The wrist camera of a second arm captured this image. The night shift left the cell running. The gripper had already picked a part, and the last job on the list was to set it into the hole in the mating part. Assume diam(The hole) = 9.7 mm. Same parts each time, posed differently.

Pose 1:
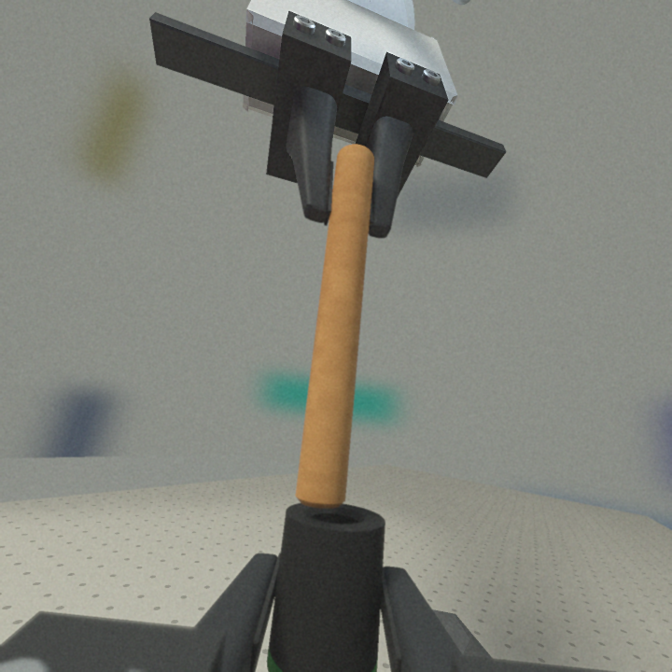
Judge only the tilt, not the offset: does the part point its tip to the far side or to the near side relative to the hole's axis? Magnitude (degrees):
0 degrees
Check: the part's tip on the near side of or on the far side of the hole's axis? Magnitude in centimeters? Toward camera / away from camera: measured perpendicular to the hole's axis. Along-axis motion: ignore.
0.45 cm to the near side
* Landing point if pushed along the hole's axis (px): [318, 519]
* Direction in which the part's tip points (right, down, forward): [-0.10, 0.96, -0.25]
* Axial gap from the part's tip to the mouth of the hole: 0.28 cm

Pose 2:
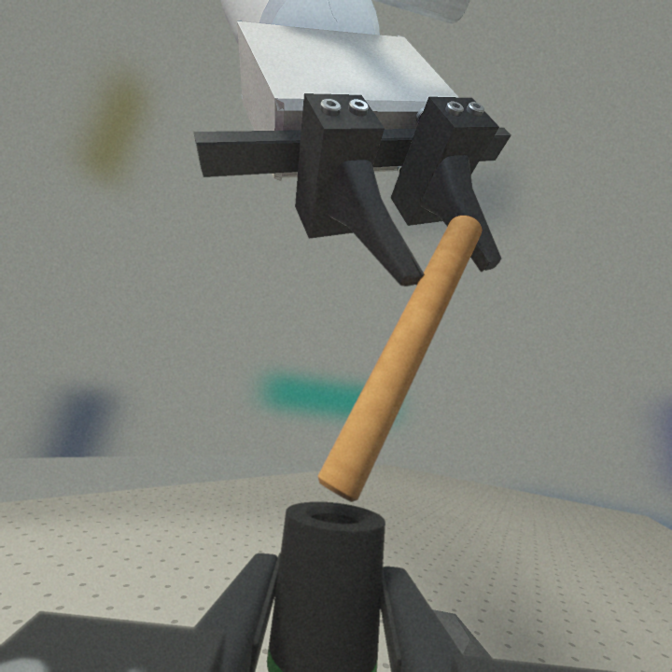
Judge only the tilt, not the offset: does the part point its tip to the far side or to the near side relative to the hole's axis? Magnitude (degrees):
8 degrees to the near side
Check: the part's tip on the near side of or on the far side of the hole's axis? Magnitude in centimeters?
0.16 cm to the far side
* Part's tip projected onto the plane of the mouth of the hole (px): [333, 512]
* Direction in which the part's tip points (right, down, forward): [-0.48, 0.81, -0.34]
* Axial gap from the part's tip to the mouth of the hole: 0.37 cm

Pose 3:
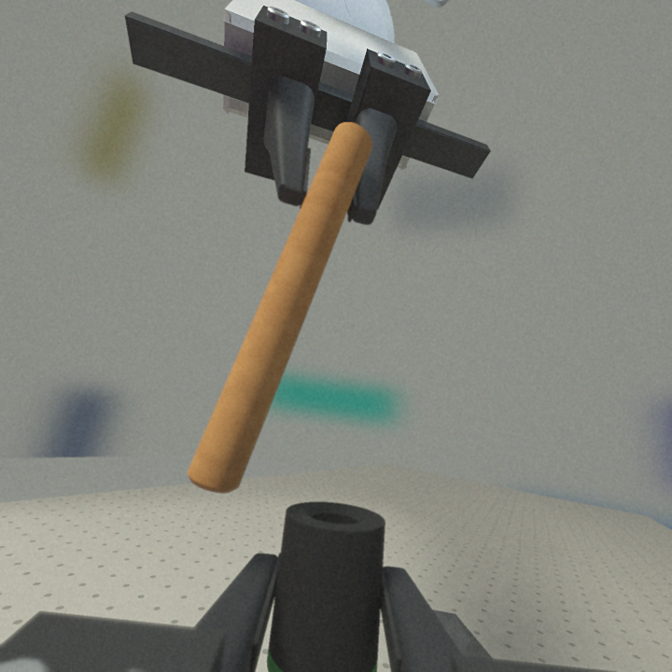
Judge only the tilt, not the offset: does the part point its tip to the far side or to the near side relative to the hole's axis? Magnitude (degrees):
4 degrees to the far side
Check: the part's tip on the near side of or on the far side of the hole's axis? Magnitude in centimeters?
0.44 cm to the near side
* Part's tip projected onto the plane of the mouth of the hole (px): [206, 512]
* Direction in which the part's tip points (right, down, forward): [-0.33, 0.92, -0.21]
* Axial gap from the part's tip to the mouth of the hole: 0.47 cm

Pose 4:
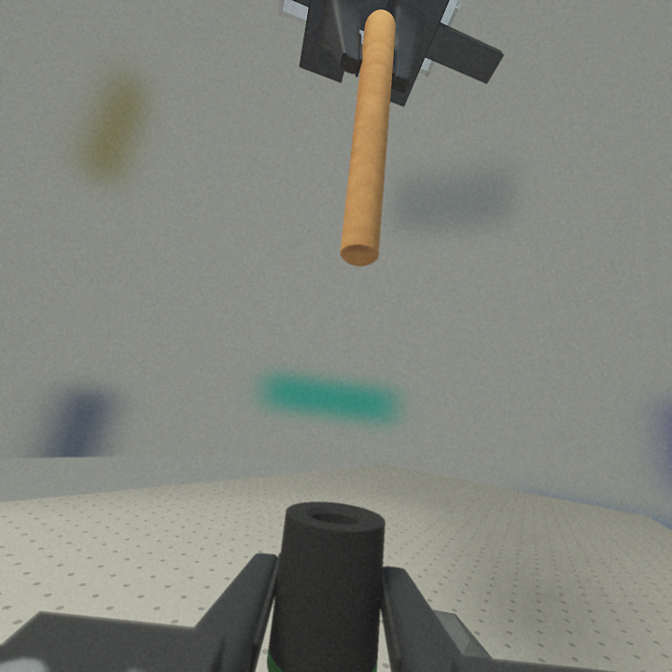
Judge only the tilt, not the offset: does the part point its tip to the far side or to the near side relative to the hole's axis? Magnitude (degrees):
0 degrees
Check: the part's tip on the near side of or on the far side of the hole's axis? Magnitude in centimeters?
0.00 cm
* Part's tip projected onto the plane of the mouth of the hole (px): [335, 514]
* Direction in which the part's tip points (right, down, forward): [-0.10, 0.96, -0.25]
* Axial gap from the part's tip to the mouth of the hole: 5.67 cm

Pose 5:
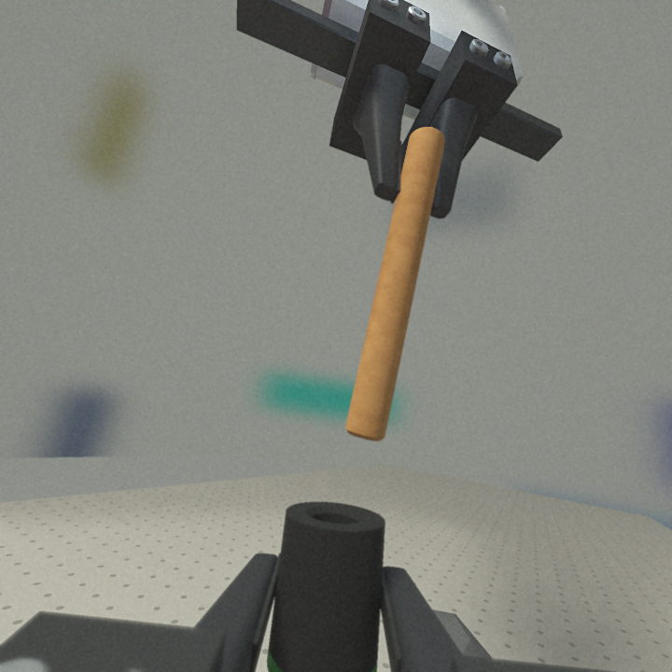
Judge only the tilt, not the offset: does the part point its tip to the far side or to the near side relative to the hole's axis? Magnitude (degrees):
6 degrees to the far side
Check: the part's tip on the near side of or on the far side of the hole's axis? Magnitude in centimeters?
0.78 cm to the far side
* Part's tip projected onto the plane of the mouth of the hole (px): [358, 507]
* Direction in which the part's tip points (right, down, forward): [-0.22, 0.96, -0.14]
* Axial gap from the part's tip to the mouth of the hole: 1.51 cm

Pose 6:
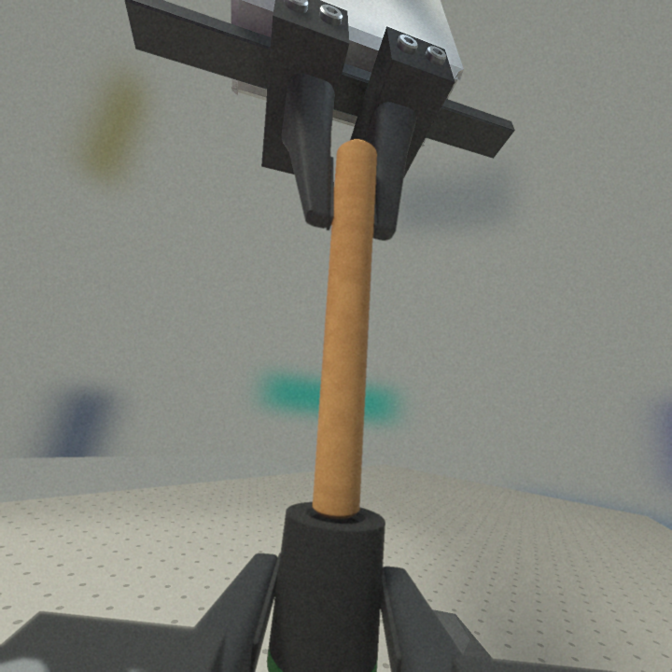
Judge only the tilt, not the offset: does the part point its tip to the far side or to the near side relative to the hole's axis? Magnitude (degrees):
6 degrees to the far side
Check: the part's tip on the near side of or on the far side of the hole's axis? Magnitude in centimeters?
0.00 cm
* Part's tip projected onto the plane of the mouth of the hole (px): [335, 514]
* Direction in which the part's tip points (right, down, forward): [-0.06, 0.99, -0.14]
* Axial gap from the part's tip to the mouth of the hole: 0.06 cm

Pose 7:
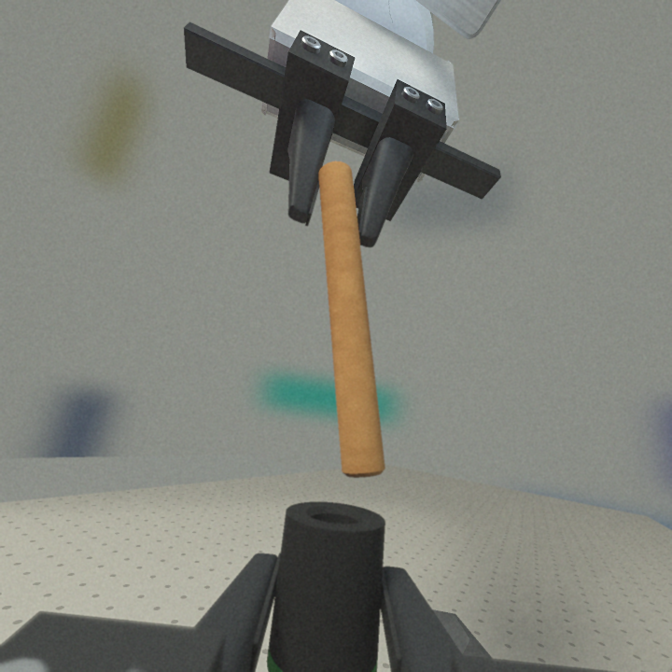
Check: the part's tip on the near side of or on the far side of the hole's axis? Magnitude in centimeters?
0.44 cm to the far side
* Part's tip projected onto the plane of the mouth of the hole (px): [361, 511]
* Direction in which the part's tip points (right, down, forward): [0.08, 0.96, -0.26]
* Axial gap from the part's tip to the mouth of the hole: 0.74 cm
